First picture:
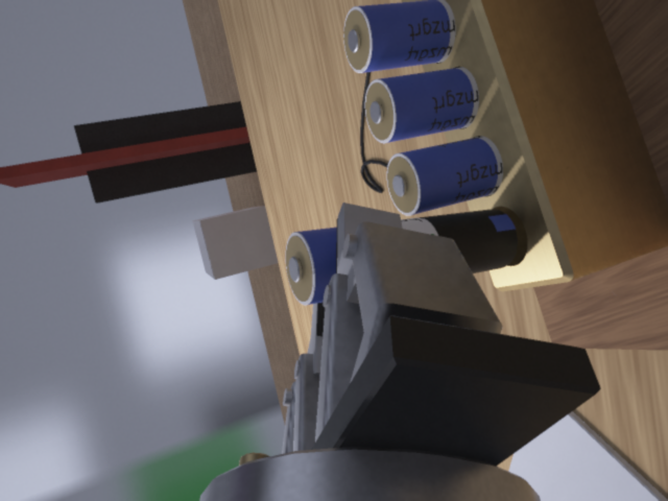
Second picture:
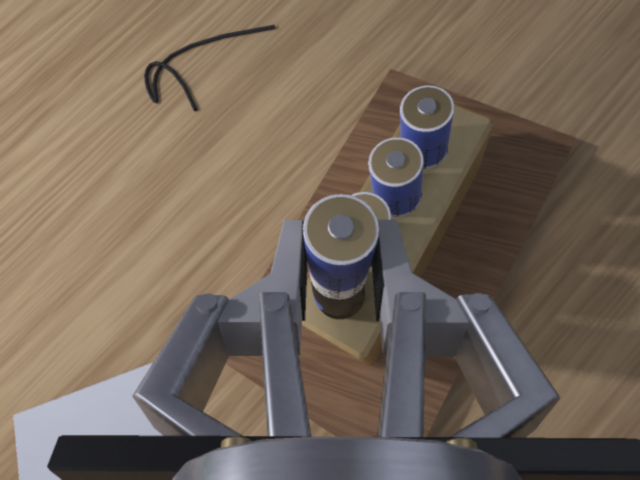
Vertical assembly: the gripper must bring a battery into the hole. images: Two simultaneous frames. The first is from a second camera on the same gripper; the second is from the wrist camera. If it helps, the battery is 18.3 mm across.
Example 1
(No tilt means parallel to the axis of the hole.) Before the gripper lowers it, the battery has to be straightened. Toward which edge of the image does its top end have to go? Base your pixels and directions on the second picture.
Left
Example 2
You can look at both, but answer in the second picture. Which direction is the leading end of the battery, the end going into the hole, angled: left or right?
left
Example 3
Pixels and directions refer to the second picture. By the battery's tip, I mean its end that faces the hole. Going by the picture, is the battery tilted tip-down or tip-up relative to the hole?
tip-down
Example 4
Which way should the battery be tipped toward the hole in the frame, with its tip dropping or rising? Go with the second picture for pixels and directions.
rising
